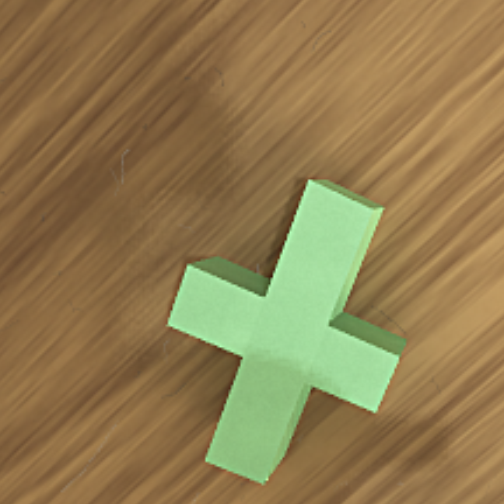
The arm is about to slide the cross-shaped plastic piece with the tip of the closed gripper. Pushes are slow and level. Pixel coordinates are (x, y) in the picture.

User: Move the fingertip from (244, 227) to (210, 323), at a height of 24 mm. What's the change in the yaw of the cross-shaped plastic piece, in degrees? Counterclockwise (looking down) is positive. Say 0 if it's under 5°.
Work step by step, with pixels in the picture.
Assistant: In the picture, it goes mostly down.
The center of mass is at (295, 332). Projected to the push's height, it's at (288, 337).
The push's line passes left of the center of mass.
Pushing down, left of the center of mass, turns it counterclockwise.
Answer: 28
